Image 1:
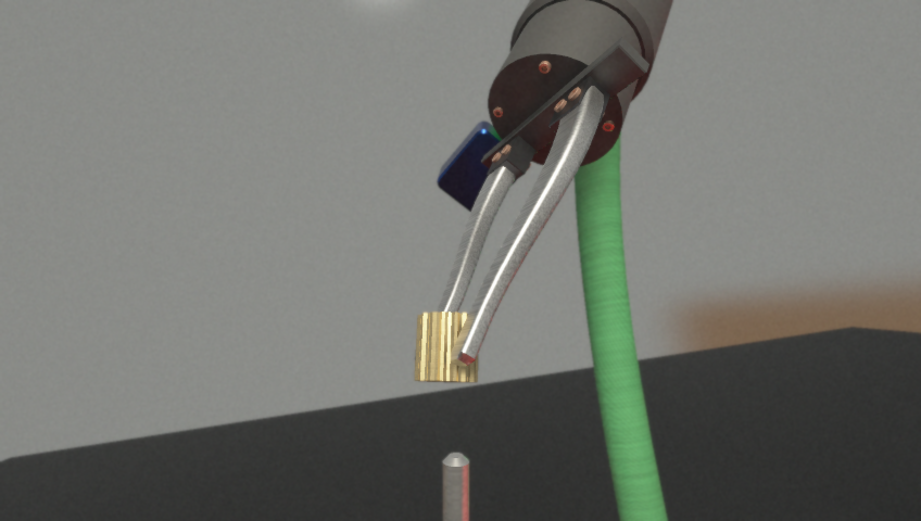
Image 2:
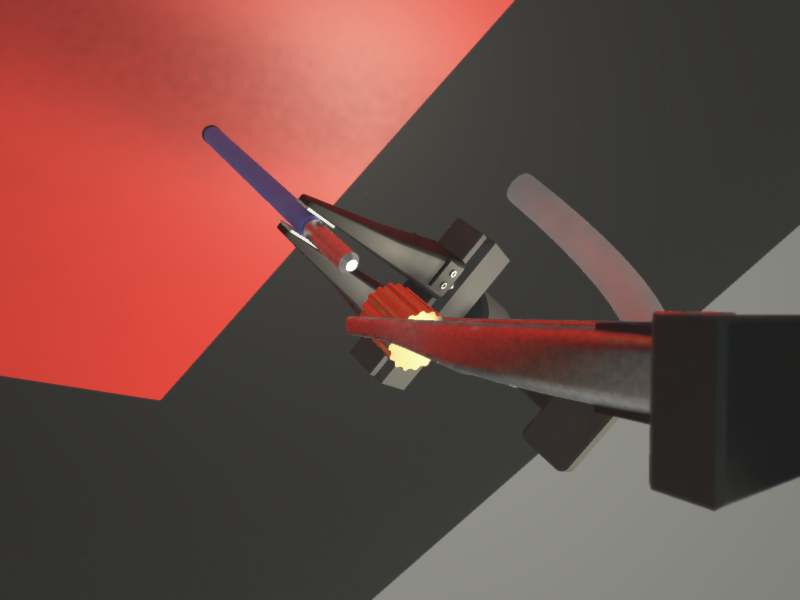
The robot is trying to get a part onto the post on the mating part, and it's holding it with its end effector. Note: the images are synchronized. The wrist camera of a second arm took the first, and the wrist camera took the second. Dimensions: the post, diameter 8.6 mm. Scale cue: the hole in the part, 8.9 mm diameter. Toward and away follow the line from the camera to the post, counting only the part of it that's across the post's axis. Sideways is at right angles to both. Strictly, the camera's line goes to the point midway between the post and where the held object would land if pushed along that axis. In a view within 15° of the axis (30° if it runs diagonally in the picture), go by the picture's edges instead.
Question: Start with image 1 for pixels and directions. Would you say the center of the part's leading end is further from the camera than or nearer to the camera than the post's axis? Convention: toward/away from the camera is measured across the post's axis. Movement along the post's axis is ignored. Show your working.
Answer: Image 1: leading end at (445, 381), post at (455, 455)
Image 2: leading end at (387, 310), post at (351, 265)
Let g be the gap along the axis, d the offset away from image 1's camera, and s the offset to the right in image 1
s ≈ -3.3 mm
In image 1 it looks 21.6 mm out along the axis: 0.94 g + 0.34 d = 21.6
In image 2 it looks 19.0 mm out along the axis: 0.72 g - 0.69 d - 0.09 s = 19.0
Solving: g = 23.8 mm, d = -2.3 mm
Answer: Nearer
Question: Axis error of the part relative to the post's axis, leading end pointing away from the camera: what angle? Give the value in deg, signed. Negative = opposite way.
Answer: -13
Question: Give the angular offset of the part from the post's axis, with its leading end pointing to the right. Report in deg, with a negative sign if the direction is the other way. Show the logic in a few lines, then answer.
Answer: Leading end at (445, 381)
20 mm back along its center line: (447, 319)
If it were straight, that would be at (446, 319)
The difference has a component of 1.7 px to the right
At about 3.02 px/mm, that's 1.7 / 3.02 = 0.6 mm
Its rear end leans asin(0.6 / 20) = 2° that way, so its leading end points to the left
Answer: -2
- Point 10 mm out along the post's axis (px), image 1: (455, 423)
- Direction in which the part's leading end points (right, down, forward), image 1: [-0.02, 0.95, -0.30]
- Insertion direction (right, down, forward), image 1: [0.00, 1.00, -0.08]
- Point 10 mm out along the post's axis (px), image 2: (367, 279)
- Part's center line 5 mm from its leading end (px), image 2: (394, 317)
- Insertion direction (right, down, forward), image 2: [-0.59, -0.54, 0.61]
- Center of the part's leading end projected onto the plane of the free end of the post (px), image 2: (350, 274)
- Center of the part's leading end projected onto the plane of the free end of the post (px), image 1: (445, 457)
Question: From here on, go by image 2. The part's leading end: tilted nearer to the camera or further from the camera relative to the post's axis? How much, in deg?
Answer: 13° further
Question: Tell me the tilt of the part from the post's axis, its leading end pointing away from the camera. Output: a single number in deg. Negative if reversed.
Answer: 13
